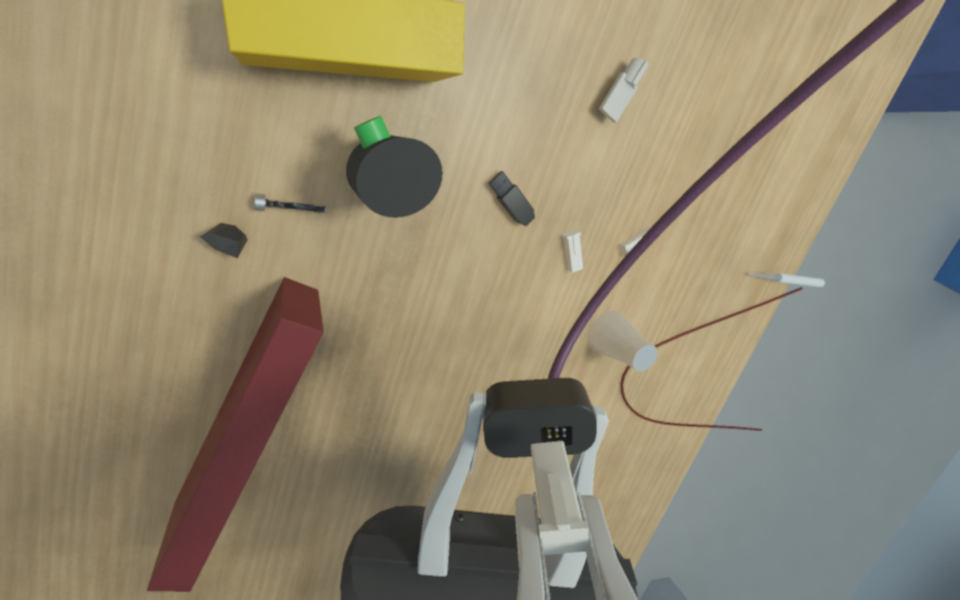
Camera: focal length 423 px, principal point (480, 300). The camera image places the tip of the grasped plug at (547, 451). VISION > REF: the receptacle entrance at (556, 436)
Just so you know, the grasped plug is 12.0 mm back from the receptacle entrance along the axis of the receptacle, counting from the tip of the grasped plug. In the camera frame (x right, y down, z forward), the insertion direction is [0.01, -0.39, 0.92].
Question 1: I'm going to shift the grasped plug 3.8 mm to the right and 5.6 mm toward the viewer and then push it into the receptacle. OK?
Not yet. That move goes the wrong way. Roll the grasped plug 3° clockwise, as seen from its back end. Shift the grasped plug 3.8 mm to the right and 5.6 mm away from the viewer. Then slide it straight in.

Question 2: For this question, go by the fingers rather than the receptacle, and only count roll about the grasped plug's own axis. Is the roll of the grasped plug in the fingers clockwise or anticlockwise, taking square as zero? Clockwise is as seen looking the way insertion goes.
Anticlockwise

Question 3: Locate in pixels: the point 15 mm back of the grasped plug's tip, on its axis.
(555, 491)

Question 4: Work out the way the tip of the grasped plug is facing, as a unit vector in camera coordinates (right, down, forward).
[0.01, -0.39, 0.92]

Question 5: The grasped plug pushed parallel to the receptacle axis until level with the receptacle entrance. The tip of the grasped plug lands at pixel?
(542, 425)

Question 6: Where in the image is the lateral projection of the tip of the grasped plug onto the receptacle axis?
(562, 463)
